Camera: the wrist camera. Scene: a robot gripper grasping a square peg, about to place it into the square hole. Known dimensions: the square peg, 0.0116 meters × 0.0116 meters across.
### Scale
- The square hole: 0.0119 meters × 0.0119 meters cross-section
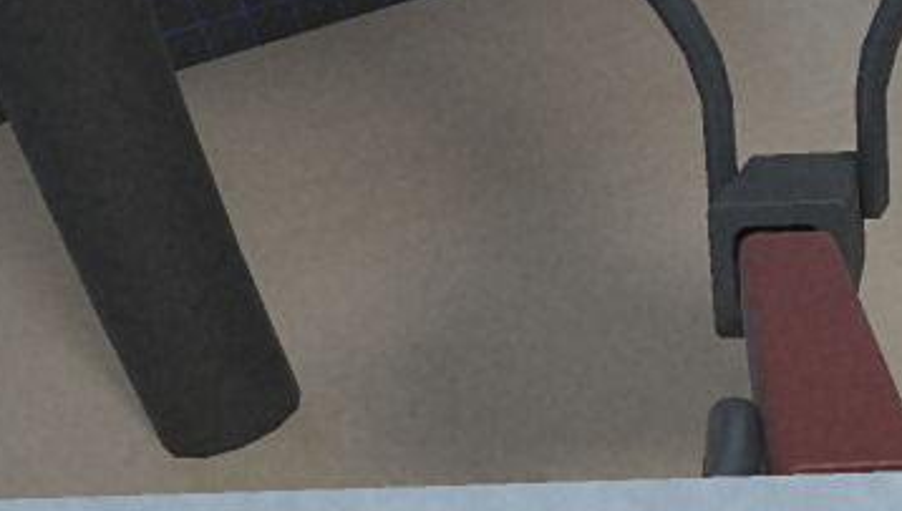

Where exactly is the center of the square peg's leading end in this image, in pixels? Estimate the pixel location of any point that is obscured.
[788, 279]
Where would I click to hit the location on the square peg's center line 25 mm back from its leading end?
[804, 339]
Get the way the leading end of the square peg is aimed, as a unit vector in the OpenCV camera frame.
[-0.08, -0.32, 0.94]
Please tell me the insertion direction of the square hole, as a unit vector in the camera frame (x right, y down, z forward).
[0.08, -0.29, 0.95]
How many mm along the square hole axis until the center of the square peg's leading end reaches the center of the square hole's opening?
Hard to tell when looking along the axis: about 2 to 22 mm. A side view would settle it.
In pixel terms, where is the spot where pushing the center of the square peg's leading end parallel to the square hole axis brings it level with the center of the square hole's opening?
[797, 258]
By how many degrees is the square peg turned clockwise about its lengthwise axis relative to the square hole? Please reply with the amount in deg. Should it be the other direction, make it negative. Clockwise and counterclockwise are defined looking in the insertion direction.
2
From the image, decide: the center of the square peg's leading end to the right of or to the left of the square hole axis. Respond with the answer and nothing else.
Right
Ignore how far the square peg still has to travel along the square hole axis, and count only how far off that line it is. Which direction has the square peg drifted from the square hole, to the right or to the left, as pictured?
It has drifted to the right.
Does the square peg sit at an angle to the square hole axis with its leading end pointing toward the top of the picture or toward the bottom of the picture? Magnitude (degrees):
2° up
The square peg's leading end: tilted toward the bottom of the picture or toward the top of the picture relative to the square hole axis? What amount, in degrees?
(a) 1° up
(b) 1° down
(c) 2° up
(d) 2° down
c
